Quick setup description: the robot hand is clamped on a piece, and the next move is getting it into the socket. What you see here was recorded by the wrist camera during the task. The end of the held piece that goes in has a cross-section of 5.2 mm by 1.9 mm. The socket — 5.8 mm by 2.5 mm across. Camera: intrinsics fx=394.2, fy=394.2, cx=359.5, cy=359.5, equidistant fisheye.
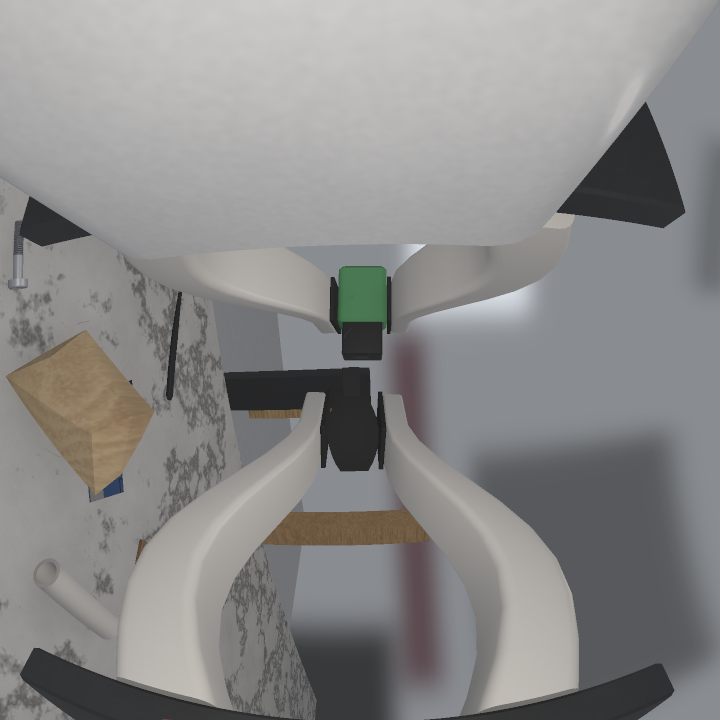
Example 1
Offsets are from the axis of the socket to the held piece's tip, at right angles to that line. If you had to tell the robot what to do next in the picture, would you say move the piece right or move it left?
I'd say move it right.

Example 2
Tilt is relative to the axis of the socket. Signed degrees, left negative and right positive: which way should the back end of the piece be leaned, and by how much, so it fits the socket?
-2.6°

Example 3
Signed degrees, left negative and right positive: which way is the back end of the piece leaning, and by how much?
+2.6°

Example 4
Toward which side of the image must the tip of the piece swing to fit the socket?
Right
